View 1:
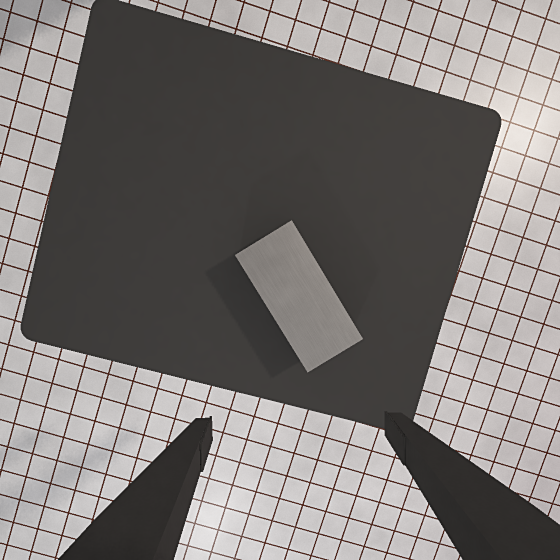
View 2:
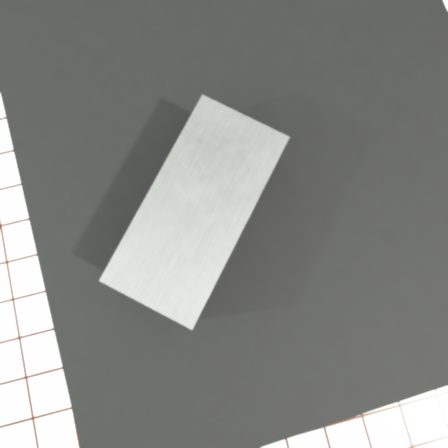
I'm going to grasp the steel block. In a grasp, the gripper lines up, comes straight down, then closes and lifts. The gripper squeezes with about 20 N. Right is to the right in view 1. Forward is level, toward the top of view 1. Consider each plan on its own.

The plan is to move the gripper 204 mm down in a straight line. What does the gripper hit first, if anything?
The steel block

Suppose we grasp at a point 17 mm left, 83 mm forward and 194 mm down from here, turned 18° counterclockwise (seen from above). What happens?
It slips out as the fingers close.

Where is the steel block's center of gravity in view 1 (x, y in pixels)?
[298, 294]

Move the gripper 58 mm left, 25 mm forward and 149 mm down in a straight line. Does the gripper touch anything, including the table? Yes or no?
No

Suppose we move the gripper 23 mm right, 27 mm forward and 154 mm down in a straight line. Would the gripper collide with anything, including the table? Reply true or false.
false
